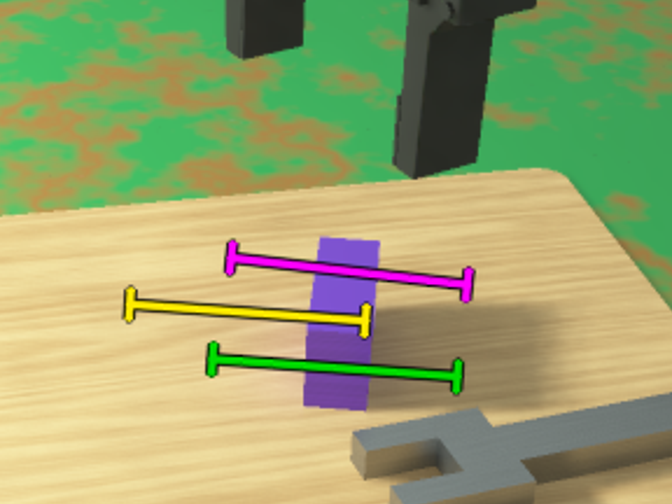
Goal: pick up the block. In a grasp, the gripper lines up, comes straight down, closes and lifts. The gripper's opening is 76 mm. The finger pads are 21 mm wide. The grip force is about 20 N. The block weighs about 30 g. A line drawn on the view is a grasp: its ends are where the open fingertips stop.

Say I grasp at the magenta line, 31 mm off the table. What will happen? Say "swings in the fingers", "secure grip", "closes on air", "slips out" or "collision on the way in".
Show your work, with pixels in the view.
Open fingertips: [231, 257] and [467, 284]
Way in: clear.
Between the pads: nothing. They close 3 mm short of it.
Answer: closes on air
